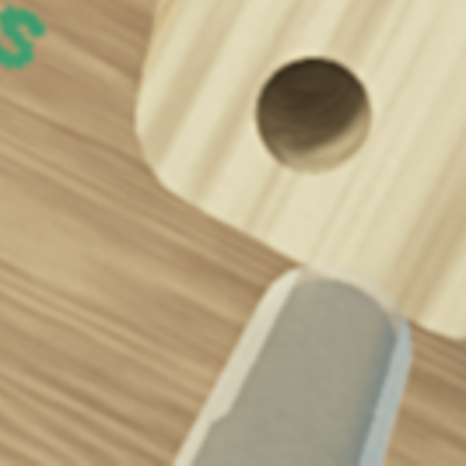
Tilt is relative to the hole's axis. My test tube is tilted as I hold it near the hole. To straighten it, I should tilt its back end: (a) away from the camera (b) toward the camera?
a
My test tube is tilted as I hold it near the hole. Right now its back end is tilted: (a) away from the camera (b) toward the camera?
b
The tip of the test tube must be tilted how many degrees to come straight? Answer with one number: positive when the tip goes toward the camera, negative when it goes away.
+2.1°
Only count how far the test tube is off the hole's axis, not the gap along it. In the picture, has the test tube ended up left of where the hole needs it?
Yes
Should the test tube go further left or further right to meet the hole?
right
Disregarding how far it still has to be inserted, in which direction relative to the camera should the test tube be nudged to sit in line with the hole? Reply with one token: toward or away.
toward
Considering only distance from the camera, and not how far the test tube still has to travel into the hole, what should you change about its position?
Move it closer to the camera
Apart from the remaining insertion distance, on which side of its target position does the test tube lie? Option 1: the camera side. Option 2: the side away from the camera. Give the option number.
2
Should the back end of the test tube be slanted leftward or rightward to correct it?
It should be slanted rightward.
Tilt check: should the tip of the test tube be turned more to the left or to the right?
left
